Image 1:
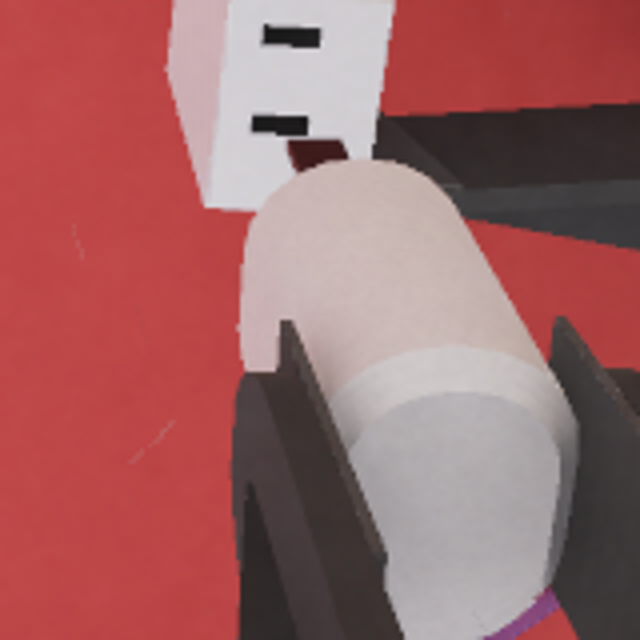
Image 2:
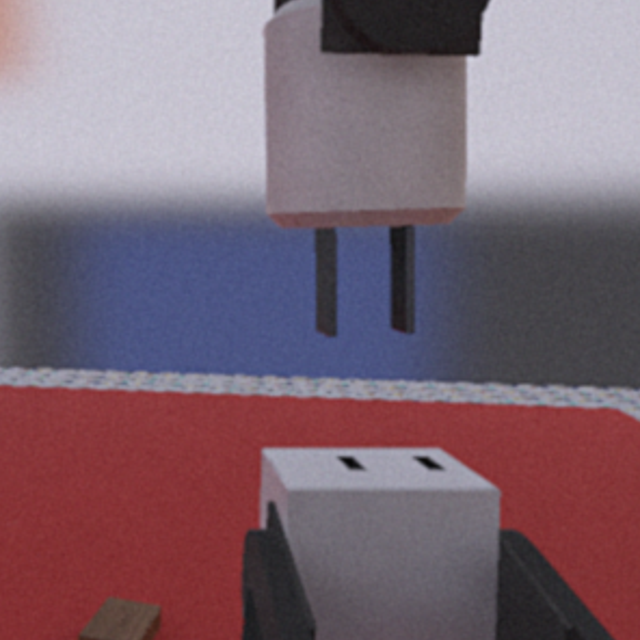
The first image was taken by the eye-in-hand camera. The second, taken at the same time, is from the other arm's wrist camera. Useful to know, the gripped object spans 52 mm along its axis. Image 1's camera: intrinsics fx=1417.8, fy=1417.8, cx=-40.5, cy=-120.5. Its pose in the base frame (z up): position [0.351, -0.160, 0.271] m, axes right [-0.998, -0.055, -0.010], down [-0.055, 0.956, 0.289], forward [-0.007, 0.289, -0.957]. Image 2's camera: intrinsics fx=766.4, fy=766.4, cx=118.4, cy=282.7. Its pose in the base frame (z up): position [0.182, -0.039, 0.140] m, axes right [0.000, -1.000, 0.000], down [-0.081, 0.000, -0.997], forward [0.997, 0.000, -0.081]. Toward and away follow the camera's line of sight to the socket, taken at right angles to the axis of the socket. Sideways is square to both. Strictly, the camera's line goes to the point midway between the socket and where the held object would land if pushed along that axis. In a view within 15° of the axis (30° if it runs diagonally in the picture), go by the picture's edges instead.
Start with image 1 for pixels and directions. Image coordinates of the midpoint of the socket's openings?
(285, 81)

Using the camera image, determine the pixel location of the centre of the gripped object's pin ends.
(308, 190)

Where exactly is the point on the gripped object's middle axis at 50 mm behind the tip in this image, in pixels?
(435, 501)

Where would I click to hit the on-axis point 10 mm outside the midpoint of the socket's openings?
(301, 115)

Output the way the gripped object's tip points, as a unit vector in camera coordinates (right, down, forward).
[0.02, -0.32, 0.95]

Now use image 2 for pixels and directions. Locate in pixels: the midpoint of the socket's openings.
(389, 462)

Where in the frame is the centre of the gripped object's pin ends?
(364, 333)

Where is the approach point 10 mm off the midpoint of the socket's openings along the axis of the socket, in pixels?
(390, 402)

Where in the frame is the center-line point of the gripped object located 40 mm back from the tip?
(362, 86)

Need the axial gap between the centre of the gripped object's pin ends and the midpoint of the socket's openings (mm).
21.3 mm

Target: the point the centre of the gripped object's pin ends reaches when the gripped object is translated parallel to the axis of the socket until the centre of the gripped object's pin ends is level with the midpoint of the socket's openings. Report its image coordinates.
(361, 460)

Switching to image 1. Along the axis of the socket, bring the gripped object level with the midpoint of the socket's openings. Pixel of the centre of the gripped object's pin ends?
(274, 110)

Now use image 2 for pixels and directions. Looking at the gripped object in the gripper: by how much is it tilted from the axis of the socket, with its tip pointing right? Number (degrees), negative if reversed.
+1.6

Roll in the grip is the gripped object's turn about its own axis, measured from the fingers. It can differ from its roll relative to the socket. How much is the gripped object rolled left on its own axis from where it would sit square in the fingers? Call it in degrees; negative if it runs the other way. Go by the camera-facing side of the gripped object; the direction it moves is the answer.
-0.1

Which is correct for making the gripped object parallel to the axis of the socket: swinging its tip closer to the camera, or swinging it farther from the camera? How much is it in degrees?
Closer, 0.9 deg

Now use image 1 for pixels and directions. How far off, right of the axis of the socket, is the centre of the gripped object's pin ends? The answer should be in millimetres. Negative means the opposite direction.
-2.9
